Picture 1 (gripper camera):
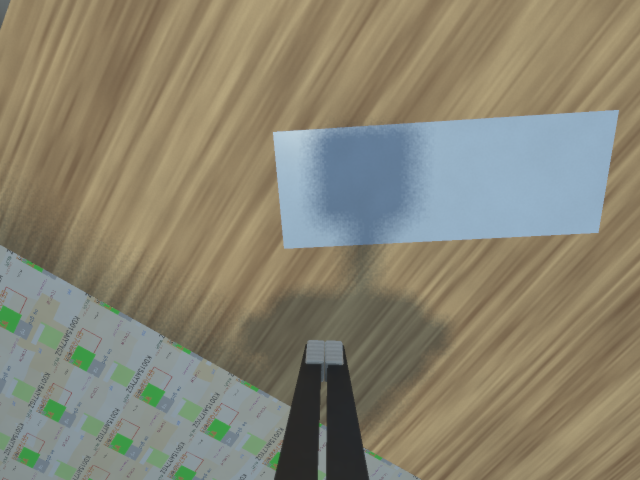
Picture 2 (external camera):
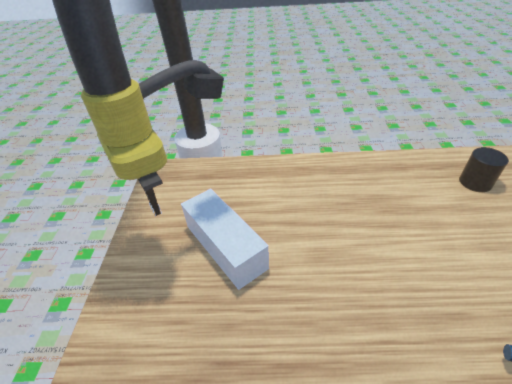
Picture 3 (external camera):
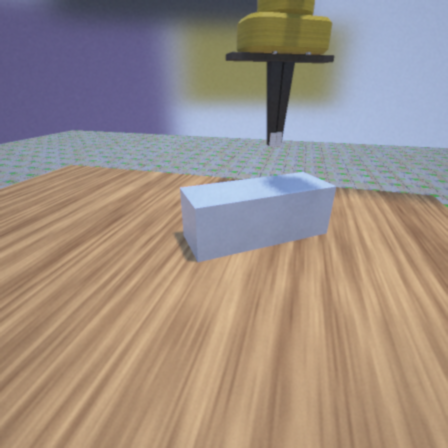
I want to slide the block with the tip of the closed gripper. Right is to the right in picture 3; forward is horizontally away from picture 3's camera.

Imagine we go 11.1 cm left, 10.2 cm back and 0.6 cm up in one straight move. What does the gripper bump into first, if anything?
Nothing
